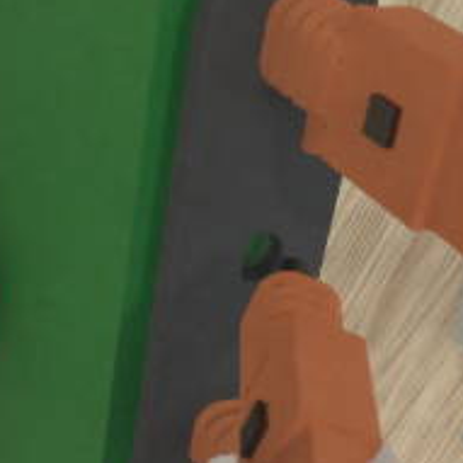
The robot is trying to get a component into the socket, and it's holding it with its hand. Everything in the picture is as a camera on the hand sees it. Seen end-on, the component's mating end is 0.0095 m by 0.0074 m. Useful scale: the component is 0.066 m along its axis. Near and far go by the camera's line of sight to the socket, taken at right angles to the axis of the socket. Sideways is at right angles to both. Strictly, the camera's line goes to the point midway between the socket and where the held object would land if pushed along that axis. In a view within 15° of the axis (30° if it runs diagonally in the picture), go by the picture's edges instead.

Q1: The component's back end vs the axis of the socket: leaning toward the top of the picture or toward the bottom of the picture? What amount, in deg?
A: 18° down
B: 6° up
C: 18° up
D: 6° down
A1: A

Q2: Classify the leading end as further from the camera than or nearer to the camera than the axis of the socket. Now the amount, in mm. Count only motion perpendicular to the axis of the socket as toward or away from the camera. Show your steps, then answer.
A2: Leading end at (287, 281), socket at (258, 256)
Gap along the axis ≈ 16.2 mm
Pushed straight in, it lands at (242, 237)
Its miss has a component of 25.1 px nearer to the camera
Scale that way ≈ 4.34 px/mm
Offset = 25.1 / 4.34 = 5.8 mm
Answer: 5.8 mm nearer

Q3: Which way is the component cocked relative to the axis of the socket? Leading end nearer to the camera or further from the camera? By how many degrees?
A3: 21° further

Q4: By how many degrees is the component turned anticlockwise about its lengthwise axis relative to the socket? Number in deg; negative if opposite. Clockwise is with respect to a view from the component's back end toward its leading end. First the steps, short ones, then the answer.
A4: Across its leading end, its midline runs from (267, 274) to (306, 289)
Matched to the socket, that would run from (266, 278) to (308, 285)
So it's rolled about 13° clockwise
Answer: -13

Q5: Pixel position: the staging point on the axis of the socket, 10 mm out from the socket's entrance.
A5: (285, 283)

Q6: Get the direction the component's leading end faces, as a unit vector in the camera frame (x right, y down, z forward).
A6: [0.02, -0.58, 0.82]

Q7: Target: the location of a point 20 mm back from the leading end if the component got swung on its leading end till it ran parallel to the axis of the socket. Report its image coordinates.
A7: (351, 344)
